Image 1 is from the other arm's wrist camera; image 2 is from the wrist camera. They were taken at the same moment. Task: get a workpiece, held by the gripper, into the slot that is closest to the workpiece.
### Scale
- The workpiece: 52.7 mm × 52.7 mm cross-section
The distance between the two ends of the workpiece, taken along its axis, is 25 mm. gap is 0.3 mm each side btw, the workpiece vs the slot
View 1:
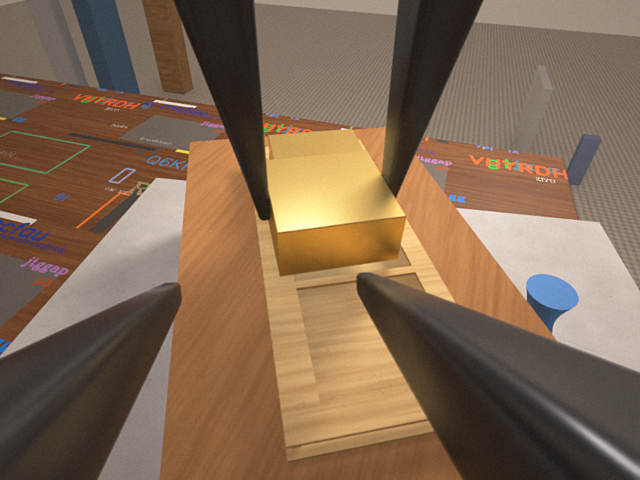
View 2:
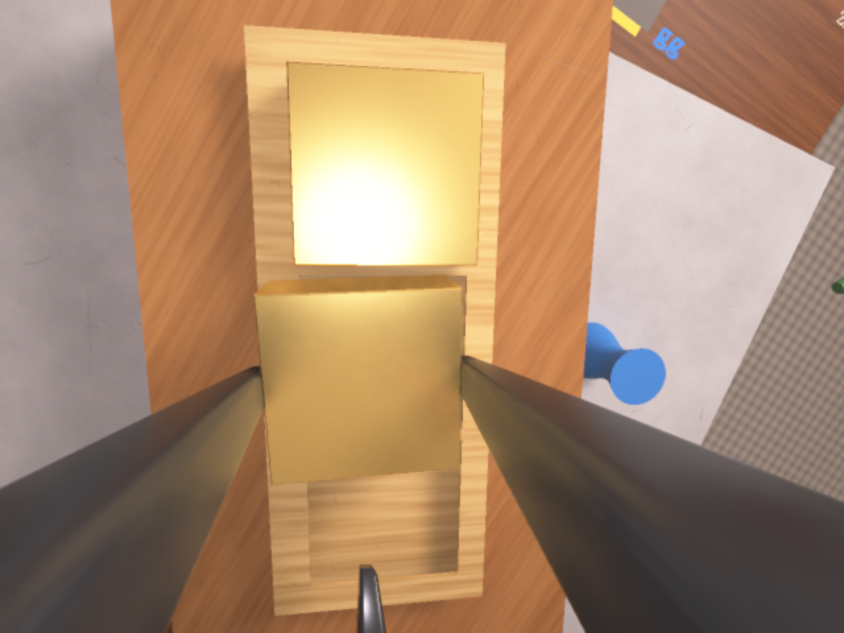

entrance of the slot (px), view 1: [340, 235]
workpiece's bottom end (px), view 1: [326, 229]
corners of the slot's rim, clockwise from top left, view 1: [279, 209], [376, 199], [412, 265], [294, 281]
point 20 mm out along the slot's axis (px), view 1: [342, 201]
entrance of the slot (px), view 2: [385, 356]
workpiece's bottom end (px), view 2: [363, 359]
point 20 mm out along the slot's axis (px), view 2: [389, 375]
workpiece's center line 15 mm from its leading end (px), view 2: [364, 375]
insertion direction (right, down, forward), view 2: [-0.13, -0.19, 0.97]
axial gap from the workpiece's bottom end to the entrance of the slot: 5 mm
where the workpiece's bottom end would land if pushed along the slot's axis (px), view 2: [362, 355]
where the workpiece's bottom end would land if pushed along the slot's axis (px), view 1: [325, 236]

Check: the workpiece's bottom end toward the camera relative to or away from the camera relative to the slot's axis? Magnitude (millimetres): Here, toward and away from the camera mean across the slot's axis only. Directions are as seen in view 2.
toward, 1 mm

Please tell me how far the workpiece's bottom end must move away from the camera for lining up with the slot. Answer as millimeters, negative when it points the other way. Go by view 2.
1

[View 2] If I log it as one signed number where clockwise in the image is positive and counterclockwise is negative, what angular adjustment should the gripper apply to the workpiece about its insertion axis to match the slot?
2°

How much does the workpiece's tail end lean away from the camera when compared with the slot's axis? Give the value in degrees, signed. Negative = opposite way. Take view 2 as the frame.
2
